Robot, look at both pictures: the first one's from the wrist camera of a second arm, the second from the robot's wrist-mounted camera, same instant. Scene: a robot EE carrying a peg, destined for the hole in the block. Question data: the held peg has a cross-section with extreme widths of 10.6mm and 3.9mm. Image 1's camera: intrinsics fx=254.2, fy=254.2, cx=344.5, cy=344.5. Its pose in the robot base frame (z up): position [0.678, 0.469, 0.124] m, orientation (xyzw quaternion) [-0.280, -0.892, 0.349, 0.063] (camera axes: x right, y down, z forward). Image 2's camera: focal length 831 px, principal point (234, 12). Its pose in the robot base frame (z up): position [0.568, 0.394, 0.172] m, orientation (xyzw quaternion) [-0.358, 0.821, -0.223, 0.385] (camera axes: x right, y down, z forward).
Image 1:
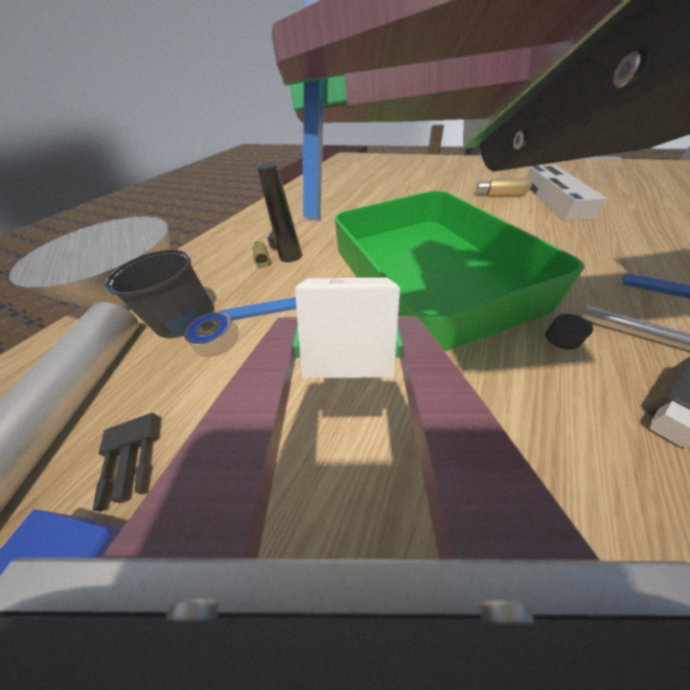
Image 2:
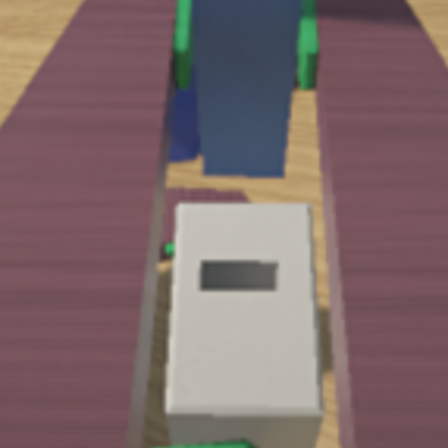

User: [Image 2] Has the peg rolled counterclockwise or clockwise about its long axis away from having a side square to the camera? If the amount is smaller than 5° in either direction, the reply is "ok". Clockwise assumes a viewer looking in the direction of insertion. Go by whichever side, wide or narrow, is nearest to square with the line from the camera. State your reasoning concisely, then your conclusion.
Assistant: Across its tip, its midline runs from (203, 163) to (284, 164)
Square to the camera, that would run from (203, 163) to (284, 165)
So it's rolled about 0°
=> ok
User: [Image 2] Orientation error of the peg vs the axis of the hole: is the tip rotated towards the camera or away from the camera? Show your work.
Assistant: Tip at (243, 164)
30 mm back along its center line: (245, 27)
If it were straight, that would be at (246, 11)
The difference has a component of 14.9 px towards the camera
At about 7.29 px/mm, that's 14.9 / 7.29 = 2.0 mm
Its tail end leans asin(2.0 / 30) = 4° that way, so its tip points away from the camera
=> away
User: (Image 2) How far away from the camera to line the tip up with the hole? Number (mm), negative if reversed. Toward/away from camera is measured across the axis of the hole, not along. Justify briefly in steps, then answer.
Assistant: Image 2: tip at (243, 164), hole at (239, 275)
Image 1: tip at (312, 219), hole at (337, 281)
Let g be the gap along the axis, d the offset away from image 2's camera, and s the offset to the right in image 2
s ≈ 0.4 mm
In image 2 it looks 13.9 mm out along the axis: 0.41 g + 0.91 d = 13.9
In image 1 it looks 18.1 mm out along the axis: 0.99 g + 0.01 d + 0.11 s = 18.1
Solving: g = 18.2 mm, d = 7.1 mm
=> -7.1
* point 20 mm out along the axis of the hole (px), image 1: (336, 211)
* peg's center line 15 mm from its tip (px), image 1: (313, 159)
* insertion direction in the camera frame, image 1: [0.01, 0.94, 0.35]
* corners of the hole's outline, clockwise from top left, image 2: (200, 260), (278, 260), (279, 291), (198, 291)
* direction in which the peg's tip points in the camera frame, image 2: [0.00, 0.61, 0.79]
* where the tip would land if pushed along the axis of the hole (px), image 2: (242, 229)
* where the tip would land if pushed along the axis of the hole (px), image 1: (315, 281)
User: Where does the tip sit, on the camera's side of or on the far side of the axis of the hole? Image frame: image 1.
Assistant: far side
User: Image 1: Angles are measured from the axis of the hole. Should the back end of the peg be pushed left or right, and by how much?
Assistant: Left, 4°
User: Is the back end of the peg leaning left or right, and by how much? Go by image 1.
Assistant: Right, 4°
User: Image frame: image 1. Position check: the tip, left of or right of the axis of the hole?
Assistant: left
